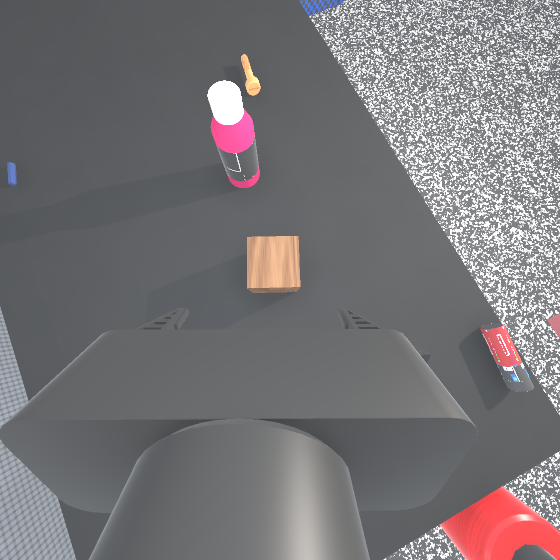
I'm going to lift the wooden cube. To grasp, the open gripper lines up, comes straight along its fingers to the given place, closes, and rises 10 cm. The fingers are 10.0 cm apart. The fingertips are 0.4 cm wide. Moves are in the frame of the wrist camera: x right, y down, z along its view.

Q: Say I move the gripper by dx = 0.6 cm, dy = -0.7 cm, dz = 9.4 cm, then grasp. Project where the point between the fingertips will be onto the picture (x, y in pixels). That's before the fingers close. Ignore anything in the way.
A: [275, 292]

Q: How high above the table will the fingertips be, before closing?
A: 2.3 cm

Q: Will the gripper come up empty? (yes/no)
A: yes

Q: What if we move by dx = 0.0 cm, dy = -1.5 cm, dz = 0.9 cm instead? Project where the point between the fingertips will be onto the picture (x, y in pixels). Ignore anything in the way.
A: [264, 287]

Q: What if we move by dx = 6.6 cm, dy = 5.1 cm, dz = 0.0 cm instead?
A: [360, 385]

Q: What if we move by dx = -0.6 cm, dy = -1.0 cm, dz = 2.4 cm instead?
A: [258, 293]

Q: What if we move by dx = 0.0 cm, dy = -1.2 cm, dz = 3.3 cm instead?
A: [266, 290]
